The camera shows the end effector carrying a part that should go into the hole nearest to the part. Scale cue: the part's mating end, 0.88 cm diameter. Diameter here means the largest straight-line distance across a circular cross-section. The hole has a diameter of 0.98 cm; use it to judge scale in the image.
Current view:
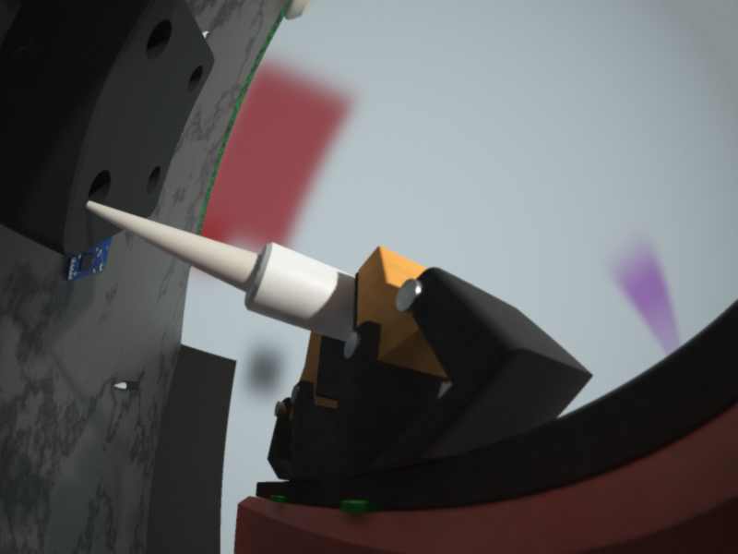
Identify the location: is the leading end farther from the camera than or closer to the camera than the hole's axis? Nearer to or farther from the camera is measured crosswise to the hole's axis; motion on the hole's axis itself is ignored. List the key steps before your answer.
Leading end at (88, 204), hole at (99, 190)
Gap along the axis ≈ 0.2 mm
Pushed straight in, it lands at (87, 204)
Its miss has a component of 6.4 px closer to the camera
Scale that way ≈ 1.96 px/mm
Offset = 6.4 / 1.96 = 3.3 mm
Final answer: Closer

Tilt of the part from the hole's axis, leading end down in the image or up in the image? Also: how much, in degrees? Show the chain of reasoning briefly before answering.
Leading end at (88, 204)
50 mm back along its center line: (286, 286)
If it were straight, that would be at (290, 278)
The difference has a component of 8.7 px down in the image
At about 4.56 px/mm, that's 8.7 / 4.56 = 1.9 mm
Its rear end leans asin(1.9 / 50) = 2° that way, so its leading end points up in the image
Final answer: Up, 2°

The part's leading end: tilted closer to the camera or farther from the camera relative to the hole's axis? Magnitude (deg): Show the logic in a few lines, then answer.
If it were straight, the part would be seen about 60° from end-on
It's seen about 61° from end-on
Its rear end leans 61 - 60 = 1° farther from the camera, so its leading end points closer to the camera
Final answer: Closer, 1°

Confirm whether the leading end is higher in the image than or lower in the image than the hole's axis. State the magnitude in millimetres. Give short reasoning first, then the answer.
Leading end at (88, 204), hole at (99, 190)
Gap along the axis ≈ 0.2 mm
Pushed straight in, it lands at (87, 204)
Its miss has a component of 17.0 px down in the image
Scale that way ≈ 4.59 px/mm
Offset = 17.0 / 4.59 = 3.7 mm
Final answer: Lower, 3.7 mm
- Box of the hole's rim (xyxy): [87, 169, 110, 211]
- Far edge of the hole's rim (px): (107, 194)
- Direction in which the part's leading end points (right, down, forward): [-0.83, -0.35, -0.44]
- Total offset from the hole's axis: 4.9 mm
